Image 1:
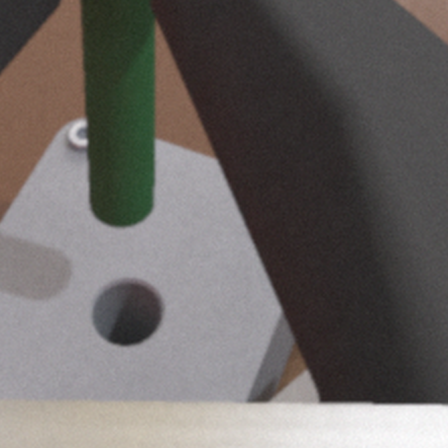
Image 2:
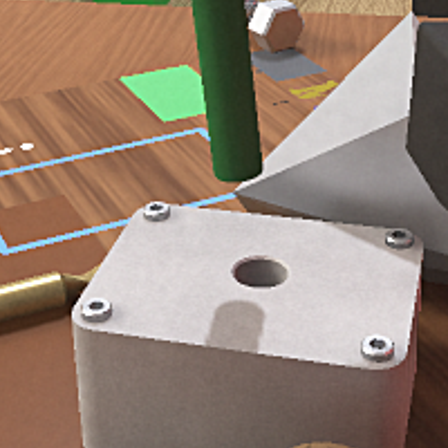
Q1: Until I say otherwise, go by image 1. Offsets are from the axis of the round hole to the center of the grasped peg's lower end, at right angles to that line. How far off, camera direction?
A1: 5 mm too far from the camera.

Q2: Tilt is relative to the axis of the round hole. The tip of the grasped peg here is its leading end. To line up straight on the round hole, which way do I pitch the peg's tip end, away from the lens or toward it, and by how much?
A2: Away from the lens, 5°

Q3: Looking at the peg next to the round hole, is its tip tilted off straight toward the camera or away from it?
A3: Its tip is tilted off toward the camera.
